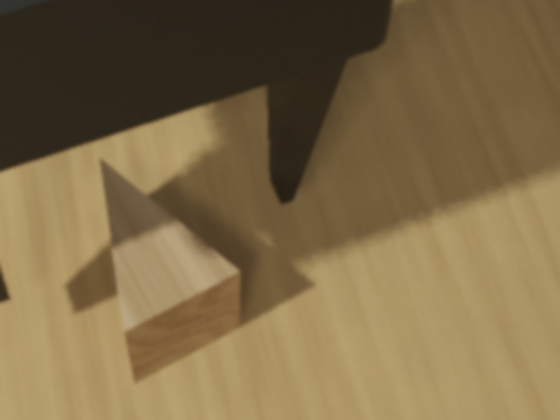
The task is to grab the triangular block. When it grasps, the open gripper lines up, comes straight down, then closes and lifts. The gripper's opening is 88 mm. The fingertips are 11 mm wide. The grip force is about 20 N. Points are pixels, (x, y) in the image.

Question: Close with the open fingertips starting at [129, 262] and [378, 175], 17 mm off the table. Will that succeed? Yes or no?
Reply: No
